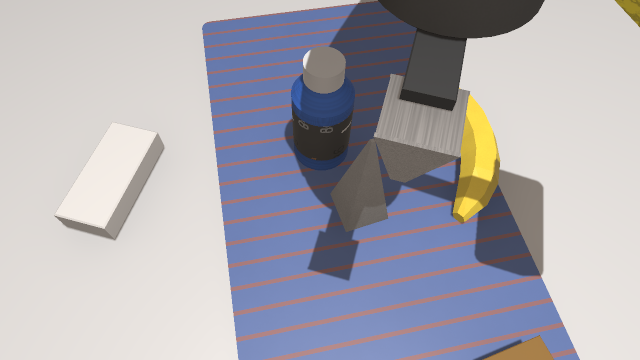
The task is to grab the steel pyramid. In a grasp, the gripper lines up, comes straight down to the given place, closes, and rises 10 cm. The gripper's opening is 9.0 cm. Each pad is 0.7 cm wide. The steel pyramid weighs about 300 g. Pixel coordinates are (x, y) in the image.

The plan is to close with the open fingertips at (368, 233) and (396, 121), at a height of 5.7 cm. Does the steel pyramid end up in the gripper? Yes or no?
No
